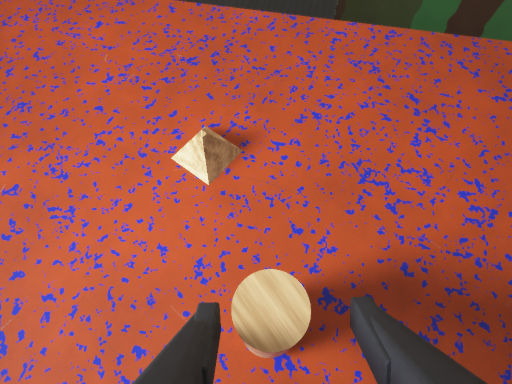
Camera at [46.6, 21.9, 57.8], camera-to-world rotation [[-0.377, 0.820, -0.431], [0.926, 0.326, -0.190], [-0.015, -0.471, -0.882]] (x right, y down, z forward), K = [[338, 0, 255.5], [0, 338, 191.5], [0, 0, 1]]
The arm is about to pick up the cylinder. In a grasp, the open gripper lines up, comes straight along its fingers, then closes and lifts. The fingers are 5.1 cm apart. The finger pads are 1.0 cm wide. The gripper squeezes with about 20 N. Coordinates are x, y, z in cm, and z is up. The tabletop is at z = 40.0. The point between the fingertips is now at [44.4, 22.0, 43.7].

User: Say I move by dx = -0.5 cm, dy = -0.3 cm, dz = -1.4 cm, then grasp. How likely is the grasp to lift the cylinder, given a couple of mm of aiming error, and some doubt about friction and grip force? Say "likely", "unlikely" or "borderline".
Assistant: likely

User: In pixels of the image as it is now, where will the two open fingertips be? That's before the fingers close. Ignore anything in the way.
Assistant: [222, 307] and [338, 302]

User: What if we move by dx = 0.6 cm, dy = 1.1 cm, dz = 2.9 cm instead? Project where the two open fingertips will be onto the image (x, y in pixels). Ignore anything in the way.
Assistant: [235, 336] and [403, 329]

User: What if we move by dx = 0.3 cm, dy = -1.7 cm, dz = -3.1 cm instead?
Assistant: [193, 317] and [299, 313]

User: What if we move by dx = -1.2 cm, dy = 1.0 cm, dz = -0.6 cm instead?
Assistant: [254, 300] and [376, 295]

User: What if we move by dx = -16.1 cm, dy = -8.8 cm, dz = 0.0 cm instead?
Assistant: [202, 20] and [281, 18]
